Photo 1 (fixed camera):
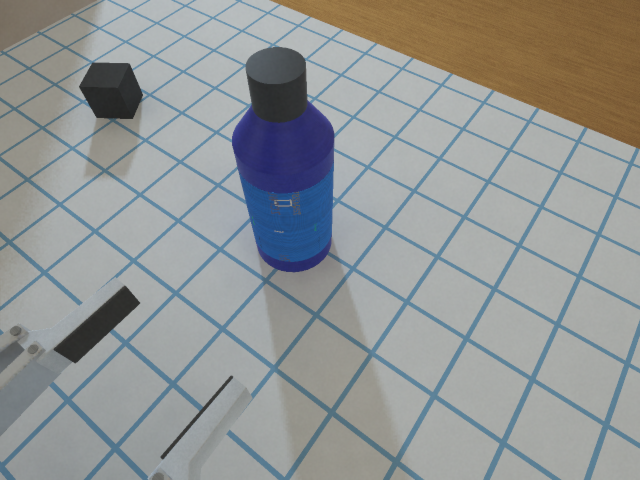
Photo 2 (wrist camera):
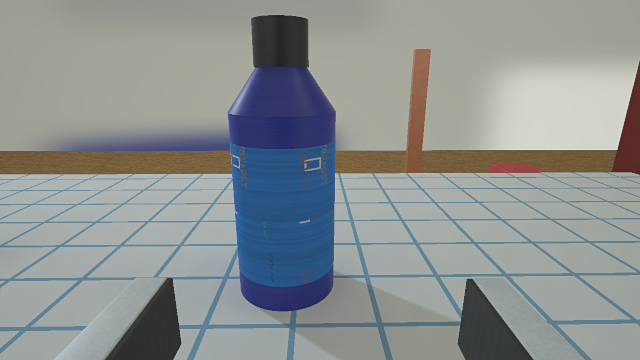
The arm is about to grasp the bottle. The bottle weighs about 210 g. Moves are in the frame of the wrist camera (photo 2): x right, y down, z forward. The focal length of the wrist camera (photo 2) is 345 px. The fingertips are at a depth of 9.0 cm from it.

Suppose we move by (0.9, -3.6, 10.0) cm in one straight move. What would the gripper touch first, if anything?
The bottle

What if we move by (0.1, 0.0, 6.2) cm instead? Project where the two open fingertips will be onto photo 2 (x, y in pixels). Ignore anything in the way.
(239, 257) and (406, 257)

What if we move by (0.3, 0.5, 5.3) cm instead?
(237, 275) and (416, 275)

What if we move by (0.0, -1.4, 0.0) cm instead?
(177, 259) and (461, 260)

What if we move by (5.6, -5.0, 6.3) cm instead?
(362, 144) and (529, 145)

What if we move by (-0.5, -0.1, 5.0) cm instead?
(216, 262) and (398, 262)

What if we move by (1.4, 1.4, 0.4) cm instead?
(235, 355) and (506, 356)

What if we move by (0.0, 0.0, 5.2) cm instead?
(230, 263) and (409, 263)
